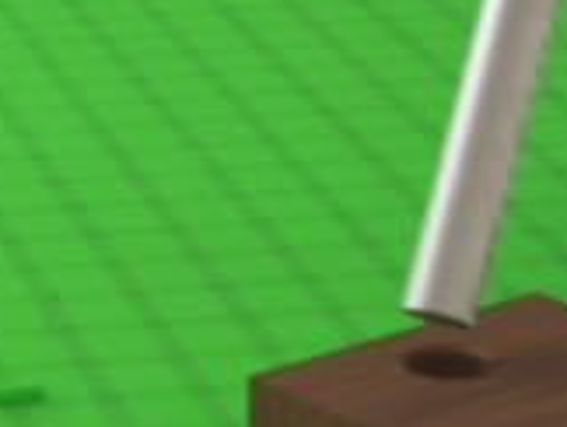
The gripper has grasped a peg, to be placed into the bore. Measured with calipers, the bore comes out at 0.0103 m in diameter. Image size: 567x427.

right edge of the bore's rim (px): (495, 363)
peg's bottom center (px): (436, 318)
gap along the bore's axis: 5 mm
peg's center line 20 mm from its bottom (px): (478, 157)

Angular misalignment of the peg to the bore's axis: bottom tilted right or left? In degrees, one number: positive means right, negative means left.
-11.6
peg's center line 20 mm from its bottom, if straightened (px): (443, 157)

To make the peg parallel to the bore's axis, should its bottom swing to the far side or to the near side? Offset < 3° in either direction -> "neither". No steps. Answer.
far side

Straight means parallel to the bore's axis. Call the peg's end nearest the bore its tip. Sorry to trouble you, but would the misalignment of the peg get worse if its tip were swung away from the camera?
No
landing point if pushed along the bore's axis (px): (434, 359)
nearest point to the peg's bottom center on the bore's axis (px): (452, 320)
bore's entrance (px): (450, 361)
